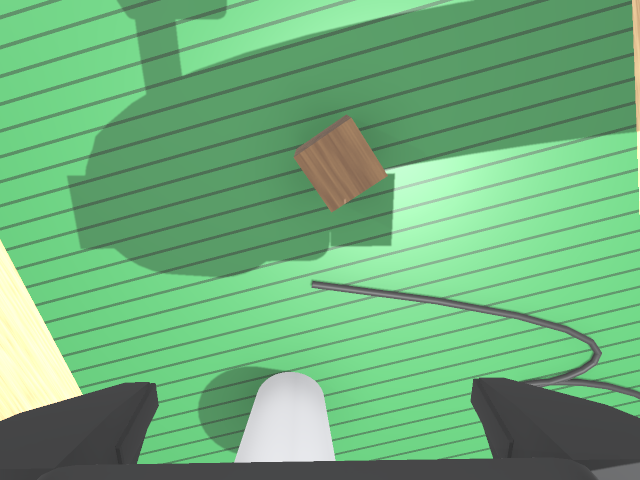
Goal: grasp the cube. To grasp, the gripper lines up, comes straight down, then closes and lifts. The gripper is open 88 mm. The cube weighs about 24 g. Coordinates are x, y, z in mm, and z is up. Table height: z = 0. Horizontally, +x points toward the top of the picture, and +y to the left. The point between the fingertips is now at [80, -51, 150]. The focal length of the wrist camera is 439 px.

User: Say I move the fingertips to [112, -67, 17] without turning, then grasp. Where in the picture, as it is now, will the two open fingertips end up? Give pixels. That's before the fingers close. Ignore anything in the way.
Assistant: [261, 185] and [422, 184]

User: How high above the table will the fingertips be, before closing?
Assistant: 17 mm

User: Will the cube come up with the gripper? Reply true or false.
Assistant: true
